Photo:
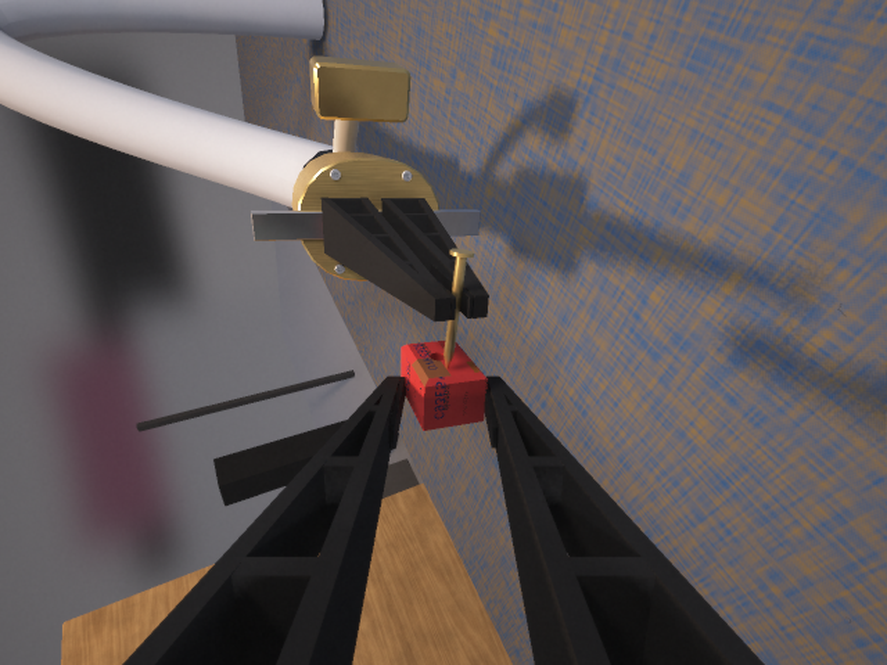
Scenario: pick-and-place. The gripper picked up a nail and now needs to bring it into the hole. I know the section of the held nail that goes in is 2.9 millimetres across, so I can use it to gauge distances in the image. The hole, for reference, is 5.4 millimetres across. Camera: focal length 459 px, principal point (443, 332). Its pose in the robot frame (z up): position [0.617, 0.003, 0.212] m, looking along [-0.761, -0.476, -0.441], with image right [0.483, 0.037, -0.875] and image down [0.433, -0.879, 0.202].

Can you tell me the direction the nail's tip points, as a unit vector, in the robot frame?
[0.08, -0.99, 0.13]
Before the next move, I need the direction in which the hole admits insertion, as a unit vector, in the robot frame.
[0.07, -1.00, 0.05]
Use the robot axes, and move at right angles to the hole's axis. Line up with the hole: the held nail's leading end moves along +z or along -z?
-z
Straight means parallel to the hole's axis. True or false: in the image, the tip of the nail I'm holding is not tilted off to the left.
False
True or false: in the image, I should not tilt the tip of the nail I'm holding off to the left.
True
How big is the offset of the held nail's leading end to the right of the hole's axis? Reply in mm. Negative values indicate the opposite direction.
2.7
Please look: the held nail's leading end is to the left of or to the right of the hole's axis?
Right
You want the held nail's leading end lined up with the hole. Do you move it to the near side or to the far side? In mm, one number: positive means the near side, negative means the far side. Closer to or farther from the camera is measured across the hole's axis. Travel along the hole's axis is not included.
-8.0
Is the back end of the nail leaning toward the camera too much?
No
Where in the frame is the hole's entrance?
(438, 356)
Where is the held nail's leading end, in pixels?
(446, 368)
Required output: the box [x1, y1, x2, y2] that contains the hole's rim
[429, 352, 447, 360]
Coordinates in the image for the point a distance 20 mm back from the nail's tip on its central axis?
(455, 302)
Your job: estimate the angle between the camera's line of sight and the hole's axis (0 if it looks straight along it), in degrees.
63.7
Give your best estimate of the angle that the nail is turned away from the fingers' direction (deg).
88.9
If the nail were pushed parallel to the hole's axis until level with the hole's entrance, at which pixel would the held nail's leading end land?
(446, 369)
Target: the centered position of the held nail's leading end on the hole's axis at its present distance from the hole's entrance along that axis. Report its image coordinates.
(438, 356)
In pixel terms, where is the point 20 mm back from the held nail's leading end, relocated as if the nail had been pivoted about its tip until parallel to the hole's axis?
(450, 303)
